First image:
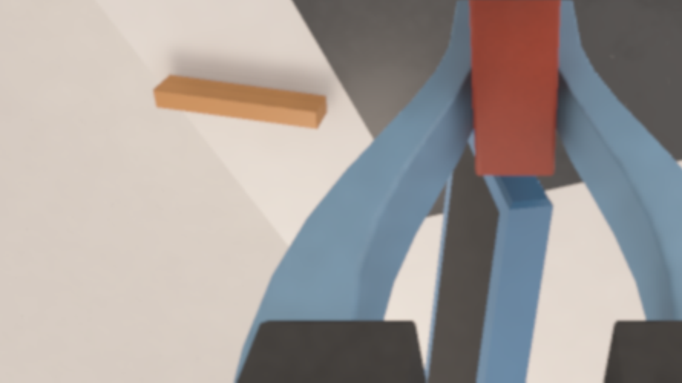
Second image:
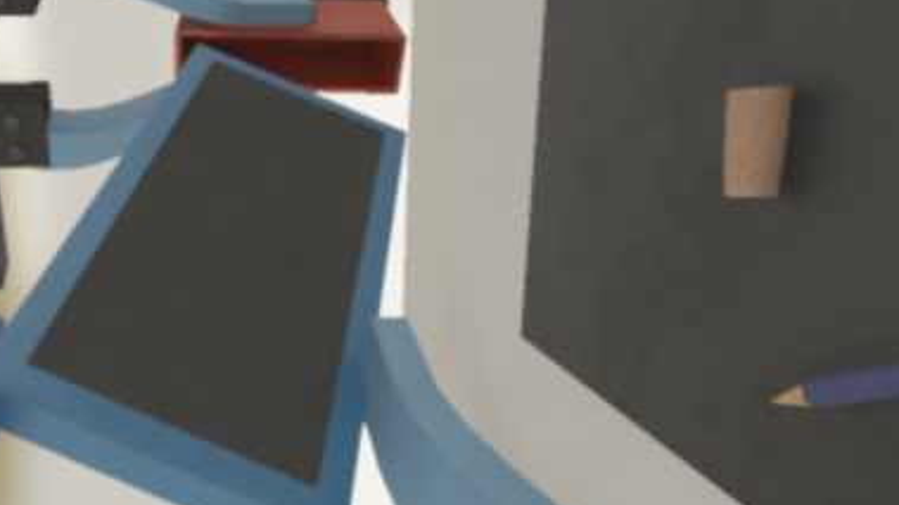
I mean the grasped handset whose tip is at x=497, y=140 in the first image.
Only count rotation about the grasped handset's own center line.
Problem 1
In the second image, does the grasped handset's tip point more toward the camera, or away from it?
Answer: away
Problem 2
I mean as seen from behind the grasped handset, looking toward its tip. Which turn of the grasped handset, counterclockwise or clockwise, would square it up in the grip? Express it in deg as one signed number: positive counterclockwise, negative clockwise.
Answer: 16
